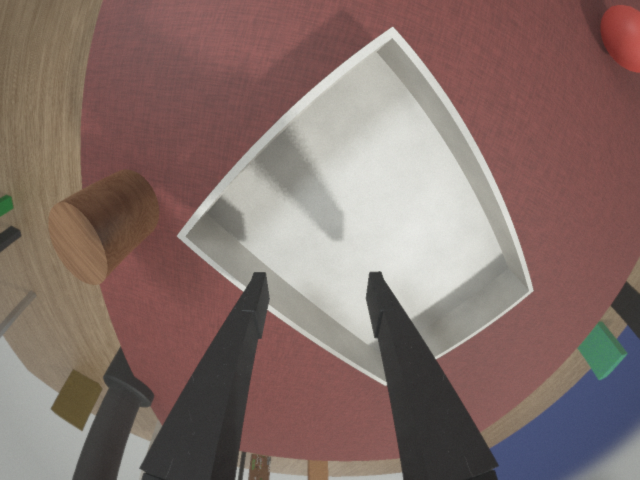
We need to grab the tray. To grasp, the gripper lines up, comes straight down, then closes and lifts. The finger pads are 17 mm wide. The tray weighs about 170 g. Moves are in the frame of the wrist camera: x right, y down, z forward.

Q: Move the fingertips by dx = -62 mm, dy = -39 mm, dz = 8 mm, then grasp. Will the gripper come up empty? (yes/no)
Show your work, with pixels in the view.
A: Open fingertips: (178, 219) and (260, 217)
Their height above the table: 13 mm
Way in: clear.
The fingers overlap it by 23 mm from their tips.
Width at the pads: 15 mm
Once gripped, the pads press on it about 20° from head-on.
Weight: about 170 g
Center of mass: (388, 250), 122 mm horizontally from the middle of where it's gripped
The pads can hold that.
Answer: no

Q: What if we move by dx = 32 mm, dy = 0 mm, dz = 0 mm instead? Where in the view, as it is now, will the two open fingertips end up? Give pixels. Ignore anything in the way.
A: (325, 286) and (419, 283)
